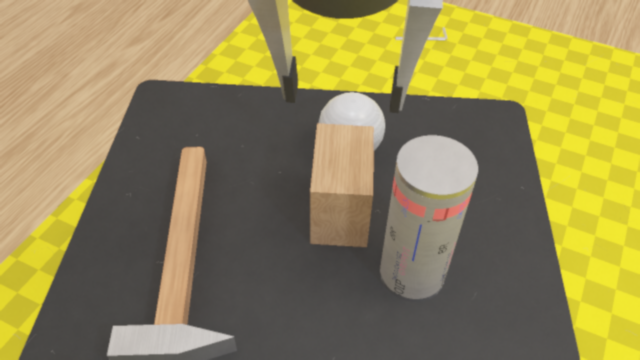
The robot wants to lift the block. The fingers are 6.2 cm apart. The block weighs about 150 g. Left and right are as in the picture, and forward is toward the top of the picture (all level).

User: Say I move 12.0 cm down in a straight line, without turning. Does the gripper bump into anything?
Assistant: Yes.
